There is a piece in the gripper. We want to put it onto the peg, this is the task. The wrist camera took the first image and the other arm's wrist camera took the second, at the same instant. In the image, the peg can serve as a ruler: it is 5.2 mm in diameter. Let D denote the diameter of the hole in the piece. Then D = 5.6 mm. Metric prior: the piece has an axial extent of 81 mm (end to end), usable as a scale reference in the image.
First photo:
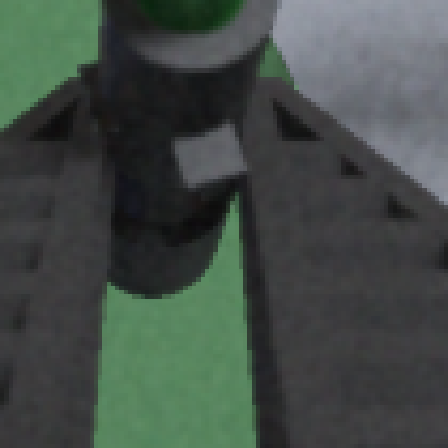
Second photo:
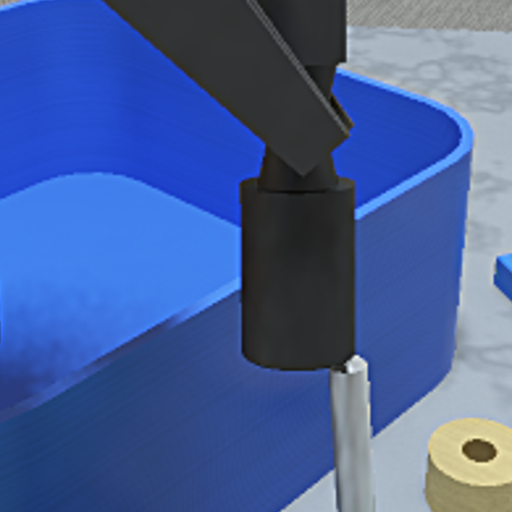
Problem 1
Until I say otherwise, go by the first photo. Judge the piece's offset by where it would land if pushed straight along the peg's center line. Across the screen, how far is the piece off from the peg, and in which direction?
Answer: 4.8 mm to the right
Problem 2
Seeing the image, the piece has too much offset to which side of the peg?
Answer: The right
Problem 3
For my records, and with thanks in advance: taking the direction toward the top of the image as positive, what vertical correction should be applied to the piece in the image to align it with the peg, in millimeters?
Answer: +5.8 mm
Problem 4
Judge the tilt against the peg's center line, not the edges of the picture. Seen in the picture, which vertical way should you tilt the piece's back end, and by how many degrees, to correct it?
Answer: Down, 3.1°
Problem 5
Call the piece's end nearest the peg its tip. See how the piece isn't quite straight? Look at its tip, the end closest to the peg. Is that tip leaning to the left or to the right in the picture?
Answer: Right
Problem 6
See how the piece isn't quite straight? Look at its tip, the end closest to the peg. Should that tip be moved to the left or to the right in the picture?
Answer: Left
